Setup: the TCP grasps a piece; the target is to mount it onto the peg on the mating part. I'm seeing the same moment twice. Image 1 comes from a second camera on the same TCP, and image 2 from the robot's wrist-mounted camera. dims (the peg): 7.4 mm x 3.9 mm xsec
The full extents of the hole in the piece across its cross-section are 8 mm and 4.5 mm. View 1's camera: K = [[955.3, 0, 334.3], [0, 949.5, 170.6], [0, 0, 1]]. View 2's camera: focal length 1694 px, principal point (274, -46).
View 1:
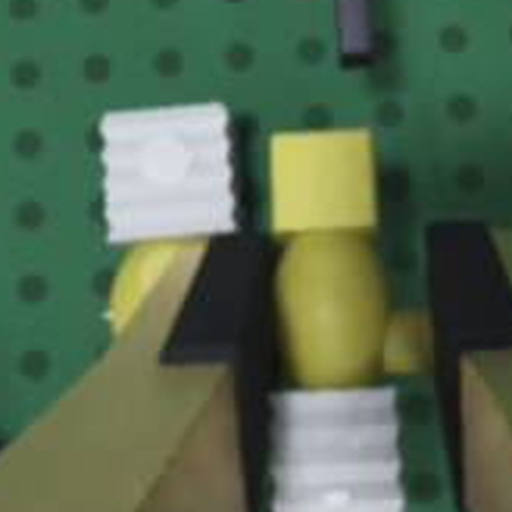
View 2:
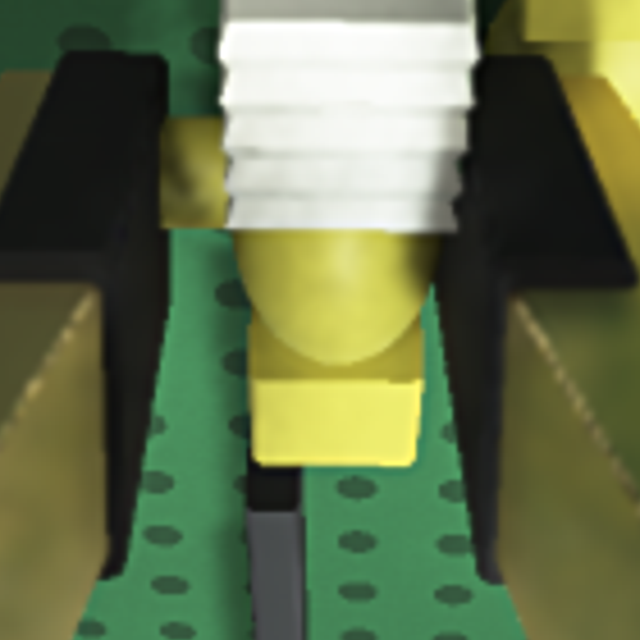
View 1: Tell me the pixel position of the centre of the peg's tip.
(356, 60)

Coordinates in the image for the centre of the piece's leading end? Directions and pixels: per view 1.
(324, 147)

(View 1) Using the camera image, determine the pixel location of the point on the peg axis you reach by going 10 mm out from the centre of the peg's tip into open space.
(363, 145)

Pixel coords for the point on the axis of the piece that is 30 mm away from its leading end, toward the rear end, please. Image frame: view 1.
(337, 416)

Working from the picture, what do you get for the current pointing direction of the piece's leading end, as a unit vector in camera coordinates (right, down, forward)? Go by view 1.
[-0.05, -0.97, 0.23]

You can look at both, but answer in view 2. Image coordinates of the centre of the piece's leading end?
(332, 371)

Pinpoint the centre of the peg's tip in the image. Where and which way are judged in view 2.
(273, 465)

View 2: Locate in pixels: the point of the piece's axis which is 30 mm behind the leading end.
(341, 90)

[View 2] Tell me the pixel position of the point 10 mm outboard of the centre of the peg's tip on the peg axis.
(269, 385)

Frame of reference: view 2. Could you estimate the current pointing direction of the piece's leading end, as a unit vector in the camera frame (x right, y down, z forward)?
[0.01, 0.71, 0.70]

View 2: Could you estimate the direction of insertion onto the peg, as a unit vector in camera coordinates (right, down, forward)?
[0.03, 0.76, 0.65]

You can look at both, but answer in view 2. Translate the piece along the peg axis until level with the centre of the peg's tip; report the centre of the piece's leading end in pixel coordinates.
(333, 449)

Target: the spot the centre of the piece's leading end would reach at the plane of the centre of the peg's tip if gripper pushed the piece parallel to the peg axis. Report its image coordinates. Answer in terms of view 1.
(319, 66)

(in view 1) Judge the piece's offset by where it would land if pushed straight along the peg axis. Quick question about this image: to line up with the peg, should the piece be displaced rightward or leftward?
It should be displaced rightward.

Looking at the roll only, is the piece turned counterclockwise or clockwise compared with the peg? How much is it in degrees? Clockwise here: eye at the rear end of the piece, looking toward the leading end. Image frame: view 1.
counterclockwise, 2°

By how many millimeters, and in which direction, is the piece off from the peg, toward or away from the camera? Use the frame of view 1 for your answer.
1 mm away from the camera

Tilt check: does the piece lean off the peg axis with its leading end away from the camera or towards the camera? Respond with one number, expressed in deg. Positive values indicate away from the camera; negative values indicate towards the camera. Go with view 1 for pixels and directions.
4

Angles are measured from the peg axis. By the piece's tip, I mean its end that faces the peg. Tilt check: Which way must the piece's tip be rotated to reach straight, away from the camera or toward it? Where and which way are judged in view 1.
The tip must be rotated 4° toward the camera.

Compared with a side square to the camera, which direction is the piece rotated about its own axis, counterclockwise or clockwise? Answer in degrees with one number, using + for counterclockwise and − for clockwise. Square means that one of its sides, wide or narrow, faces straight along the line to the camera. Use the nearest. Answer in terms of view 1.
3

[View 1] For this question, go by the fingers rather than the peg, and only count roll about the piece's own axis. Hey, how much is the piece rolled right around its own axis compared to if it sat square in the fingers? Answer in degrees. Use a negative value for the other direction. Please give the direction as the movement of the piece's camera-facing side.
0
